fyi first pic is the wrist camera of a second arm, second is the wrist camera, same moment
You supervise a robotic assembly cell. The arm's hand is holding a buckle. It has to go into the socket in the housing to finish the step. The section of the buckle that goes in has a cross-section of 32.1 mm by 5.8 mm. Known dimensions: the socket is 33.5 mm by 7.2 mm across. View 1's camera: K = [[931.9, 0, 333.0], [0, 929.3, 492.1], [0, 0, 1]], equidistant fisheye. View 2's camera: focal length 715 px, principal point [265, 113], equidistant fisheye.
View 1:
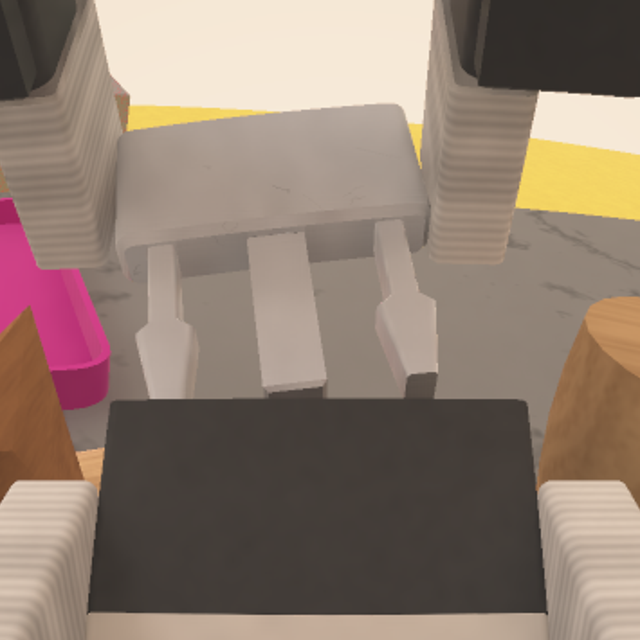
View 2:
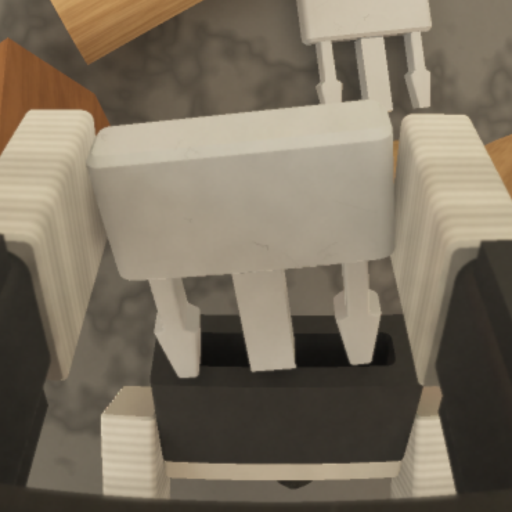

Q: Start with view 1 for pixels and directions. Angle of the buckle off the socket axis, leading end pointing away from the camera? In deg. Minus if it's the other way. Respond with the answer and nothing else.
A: -1
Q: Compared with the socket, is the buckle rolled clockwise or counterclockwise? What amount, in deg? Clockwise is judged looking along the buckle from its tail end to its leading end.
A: 0 degrees
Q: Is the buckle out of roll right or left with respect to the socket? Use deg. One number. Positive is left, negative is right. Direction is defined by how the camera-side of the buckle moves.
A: 0
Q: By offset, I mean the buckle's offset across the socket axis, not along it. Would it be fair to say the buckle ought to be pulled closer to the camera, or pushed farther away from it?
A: pushed
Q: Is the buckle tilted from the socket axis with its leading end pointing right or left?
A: Right
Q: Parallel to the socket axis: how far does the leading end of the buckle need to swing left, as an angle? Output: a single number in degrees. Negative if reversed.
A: 8
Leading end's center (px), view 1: [296, 401]
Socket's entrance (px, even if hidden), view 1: [318, 435]
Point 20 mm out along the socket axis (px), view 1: [320, 282]
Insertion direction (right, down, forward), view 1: [0.00, 0.91, -0.42]
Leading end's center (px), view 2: [273, 357]
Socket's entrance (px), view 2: [287, 350]
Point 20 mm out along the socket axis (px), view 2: [292, 254]
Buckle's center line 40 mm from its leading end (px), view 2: [235, 129]
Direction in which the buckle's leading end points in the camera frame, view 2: [0.12, 0.87, 0.48]
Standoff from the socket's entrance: 2.1 mm
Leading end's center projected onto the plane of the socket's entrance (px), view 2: [273, 366]
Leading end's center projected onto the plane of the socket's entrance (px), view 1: [296, 419]
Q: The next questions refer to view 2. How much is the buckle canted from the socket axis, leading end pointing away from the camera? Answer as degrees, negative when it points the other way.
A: 0
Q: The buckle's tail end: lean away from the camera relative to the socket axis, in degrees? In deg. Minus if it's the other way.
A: 0
